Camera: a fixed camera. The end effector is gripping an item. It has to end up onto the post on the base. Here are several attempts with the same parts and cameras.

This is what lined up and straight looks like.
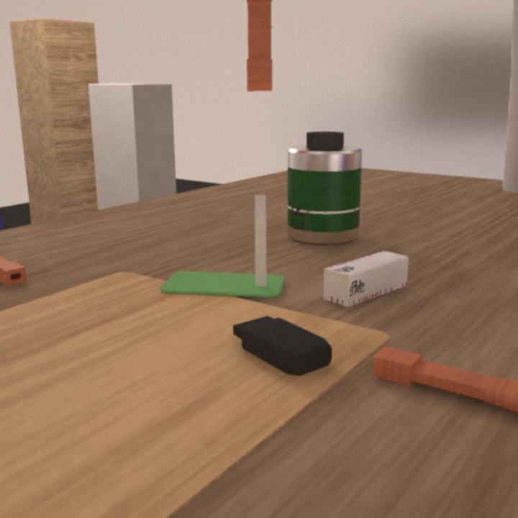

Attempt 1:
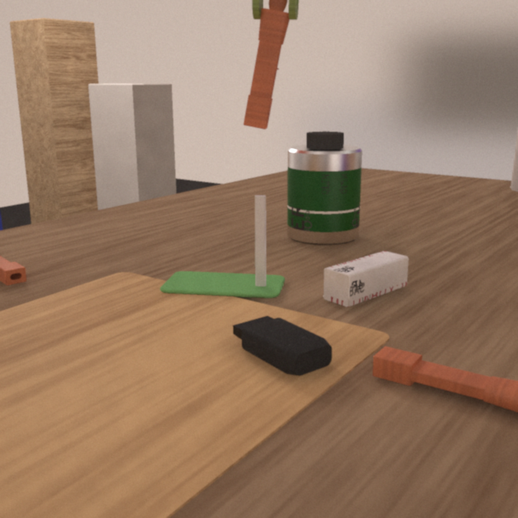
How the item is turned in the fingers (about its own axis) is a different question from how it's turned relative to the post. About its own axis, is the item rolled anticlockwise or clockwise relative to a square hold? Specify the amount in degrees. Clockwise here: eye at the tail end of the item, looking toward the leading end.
anticlockwise, 2°
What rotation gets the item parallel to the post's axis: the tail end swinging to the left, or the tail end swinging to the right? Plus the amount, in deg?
left, 11°
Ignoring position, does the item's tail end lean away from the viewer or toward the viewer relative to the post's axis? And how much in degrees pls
toward, 1°
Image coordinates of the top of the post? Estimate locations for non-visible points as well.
(260, 195)
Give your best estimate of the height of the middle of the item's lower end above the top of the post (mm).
41.7 mm

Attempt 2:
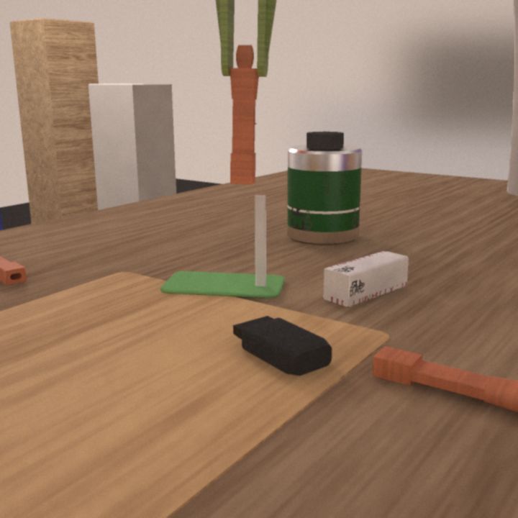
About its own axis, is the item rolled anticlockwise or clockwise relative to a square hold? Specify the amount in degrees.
0°
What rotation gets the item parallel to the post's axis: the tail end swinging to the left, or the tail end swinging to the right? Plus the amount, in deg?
left, 2°
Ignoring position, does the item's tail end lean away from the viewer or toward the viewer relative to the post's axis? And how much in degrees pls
away, 1°
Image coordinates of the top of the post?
(260, 195)
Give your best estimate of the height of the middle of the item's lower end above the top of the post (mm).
9.0 mm

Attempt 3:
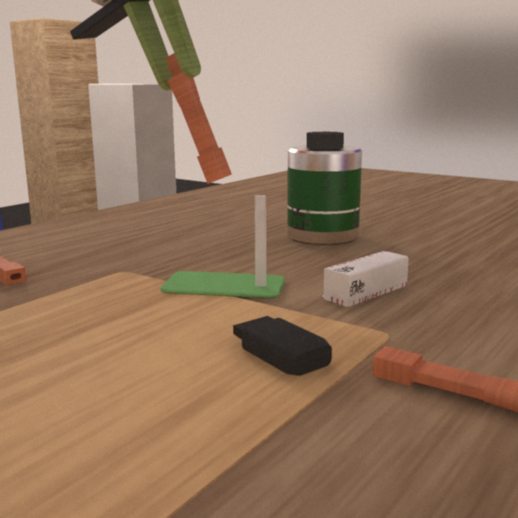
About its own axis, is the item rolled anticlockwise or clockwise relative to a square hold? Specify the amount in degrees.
0°
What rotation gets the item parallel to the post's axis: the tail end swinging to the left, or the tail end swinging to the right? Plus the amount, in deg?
right, 21°
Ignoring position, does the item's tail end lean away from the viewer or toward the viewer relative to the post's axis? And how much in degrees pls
away, 7°
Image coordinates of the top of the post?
(260, 195)
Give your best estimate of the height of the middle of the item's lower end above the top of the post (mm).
9.9 mm

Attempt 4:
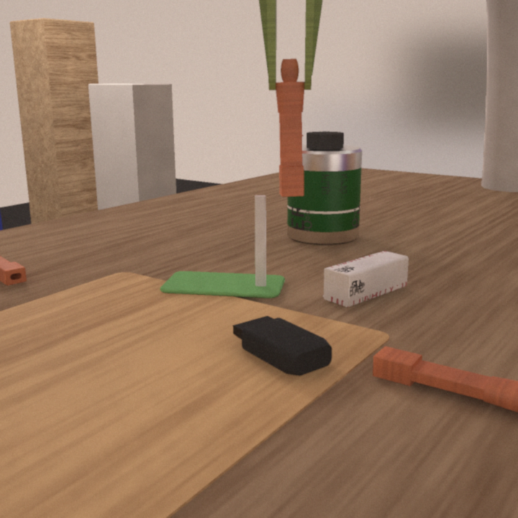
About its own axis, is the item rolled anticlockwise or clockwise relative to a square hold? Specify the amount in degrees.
anticlockwise, 11°
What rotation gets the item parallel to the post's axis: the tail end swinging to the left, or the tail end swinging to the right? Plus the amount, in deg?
right, 1°
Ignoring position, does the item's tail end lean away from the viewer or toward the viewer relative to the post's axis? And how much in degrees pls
toward, 1°
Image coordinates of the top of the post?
(260, 195)
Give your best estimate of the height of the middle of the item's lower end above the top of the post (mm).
1.2 mm
